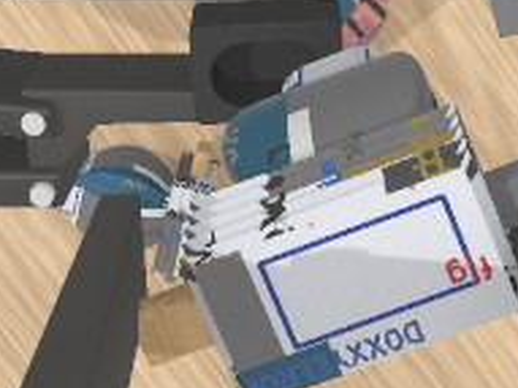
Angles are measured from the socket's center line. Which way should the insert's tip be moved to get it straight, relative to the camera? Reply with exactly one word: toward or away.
toward
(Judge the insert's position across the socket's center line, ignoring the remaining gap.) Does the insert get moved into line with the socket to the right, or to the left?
left
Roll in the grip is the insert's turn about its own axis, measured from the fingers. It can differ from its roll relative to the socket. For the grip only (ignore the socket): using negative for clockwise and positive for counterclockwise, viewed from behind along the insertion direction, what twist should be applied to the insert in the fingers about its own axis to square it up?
-19°
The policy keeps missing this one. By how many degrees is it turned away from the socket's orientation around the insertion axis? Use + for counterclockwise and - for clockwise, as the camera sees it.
19°
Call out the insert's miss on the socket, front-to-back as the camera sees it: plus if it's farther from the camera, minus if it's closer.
+1 mm
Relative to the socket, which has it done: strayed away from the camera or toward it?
away
